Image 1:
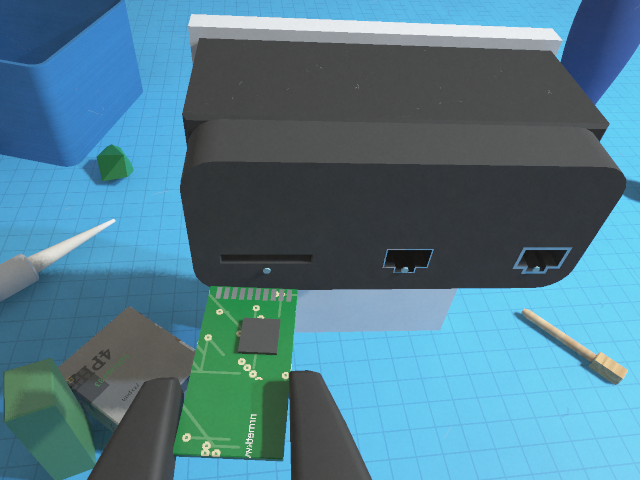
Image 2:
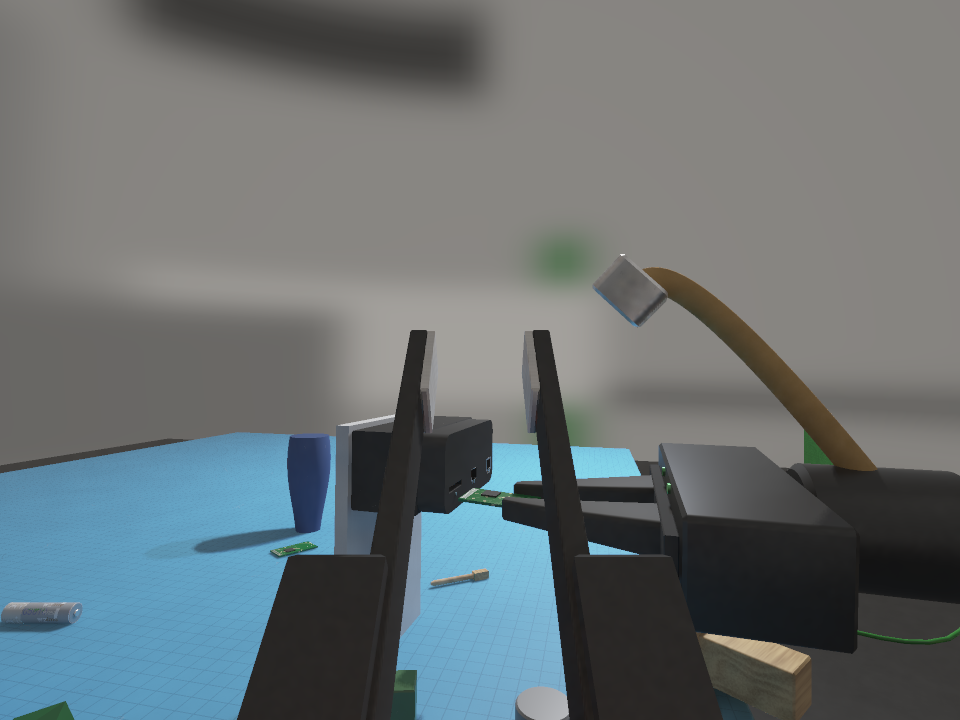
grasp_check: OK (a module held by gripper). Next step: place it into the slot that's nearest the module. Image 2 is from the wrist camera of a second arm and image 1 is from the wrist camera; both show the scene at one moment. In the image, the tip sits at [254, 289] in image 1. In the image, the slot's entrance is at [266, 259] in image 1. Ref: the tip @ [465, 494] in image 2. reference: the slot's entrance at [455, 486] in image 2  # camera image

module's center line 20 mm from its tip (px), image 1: [243, 358]
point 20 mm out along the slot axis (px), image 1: [265, 322]
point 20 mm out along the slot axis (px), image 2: [488, 488]
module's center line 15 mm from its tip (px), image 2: [489, 497]
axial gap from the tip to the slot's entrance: 7.2 mm
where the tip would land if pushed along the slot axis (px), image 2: [454, 493]
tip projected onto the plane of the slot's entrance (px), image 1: [255, 267]
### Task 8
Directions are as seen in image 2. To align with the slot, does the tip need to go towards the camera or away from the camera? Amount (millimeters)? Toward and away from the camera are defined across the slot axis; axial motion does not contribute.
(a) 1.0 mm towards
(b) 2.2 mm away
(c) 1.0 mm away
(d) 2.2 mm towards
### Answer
b
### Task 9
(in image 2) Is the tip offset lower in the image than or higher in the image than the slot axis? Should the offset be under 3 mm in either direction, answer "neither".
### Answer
lower
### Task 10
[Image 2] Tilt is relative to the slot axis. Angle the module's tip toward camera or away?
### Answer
toward
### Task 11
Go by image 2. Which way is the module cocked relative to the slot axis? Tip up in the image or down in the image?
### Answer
up
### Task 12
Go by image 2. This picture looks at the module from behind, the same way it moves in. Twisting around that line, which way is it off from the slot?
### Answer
Counterclockwise.
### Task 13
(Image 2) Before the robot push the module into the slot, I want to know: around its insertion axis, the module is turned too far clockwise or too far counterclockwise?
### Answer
Too far counterclockwise
